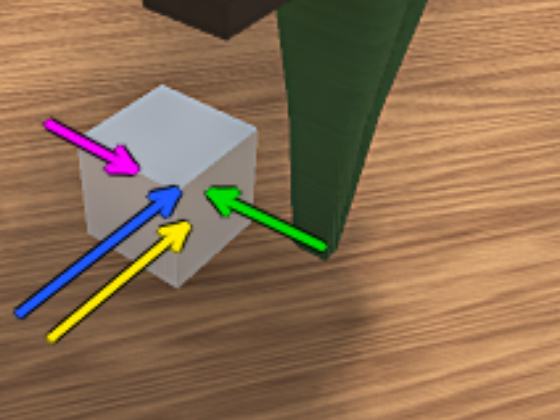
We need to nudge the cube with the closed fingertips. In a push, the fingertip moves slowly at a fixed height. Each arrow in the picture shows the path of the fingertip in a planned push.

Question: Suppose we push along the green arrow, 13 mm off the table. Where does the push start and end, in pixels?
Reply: From (322, 246) to (211, 193)

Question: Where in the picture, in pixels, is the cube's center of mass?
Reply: (169, 183)

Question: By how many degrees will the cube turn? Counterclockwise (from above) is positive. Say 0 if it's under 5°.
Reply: 7
